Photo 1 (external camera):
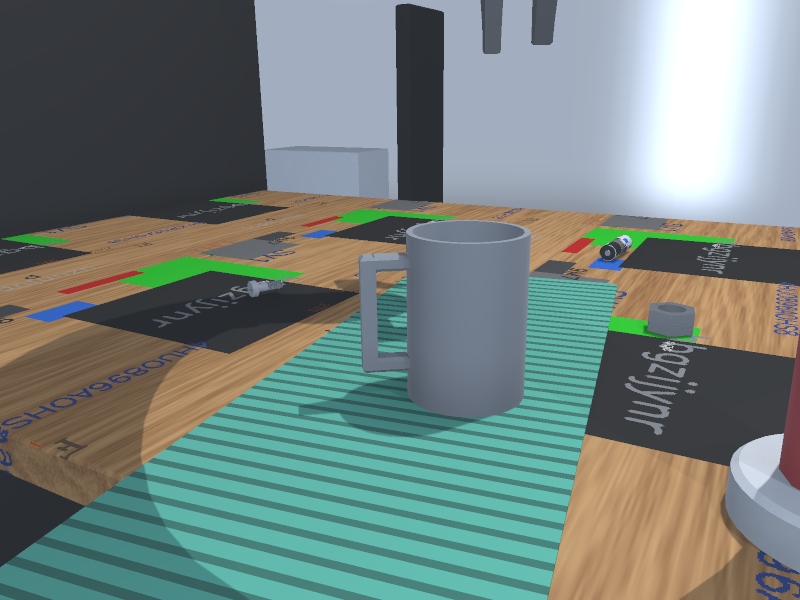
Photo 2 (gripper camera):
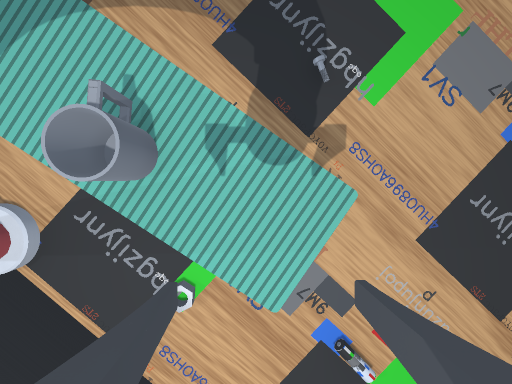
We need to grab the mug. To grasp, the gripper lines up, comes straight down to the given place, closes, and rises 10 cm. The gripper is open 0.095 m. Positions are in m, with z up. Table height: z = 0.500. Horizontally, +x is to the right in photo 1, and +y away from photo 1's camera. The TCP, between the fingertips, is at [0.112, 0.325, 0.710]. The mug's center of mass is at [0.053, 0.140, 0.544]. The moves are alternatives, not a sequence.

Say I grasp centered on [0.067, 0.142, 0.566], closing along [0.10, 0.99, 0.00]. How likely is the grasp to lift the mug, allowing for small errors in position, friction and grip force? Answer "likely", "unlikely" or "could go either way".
likely

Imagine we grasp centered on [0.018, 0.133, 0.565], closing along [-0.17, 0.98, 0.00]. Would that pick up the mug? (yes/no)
yes

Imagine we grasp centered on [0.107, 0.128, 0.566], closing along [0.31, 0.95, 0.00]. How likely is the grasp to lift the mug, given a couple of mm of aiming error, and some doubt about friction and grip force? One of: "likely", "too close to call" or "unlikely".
unlikely

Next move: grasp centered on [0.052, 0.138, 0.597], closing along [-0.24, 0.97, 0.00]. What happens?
It's held firmly, and lifts cleanly.

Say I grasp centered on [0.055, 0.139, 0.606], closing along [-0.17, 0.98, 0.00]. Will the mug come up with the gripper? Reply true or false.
false

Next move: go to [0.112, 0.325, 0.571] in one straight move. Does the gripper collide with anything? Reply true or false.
false
